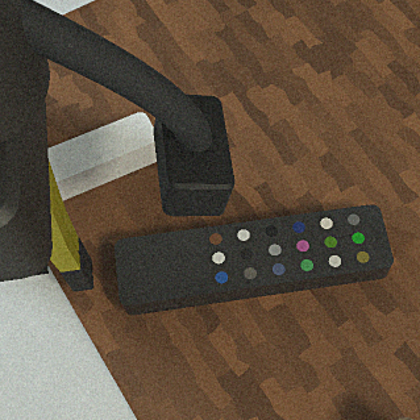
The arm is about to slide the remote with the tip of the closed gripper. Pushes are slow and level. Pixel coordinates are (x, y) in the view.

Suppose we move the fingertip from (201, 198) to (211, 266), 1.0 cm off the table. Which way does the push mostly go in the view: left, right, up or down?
down

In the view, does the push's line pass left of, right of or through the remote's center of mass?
Left of it

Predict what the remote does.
It slides, and turns counterclockwise by about 20° (seen from above).
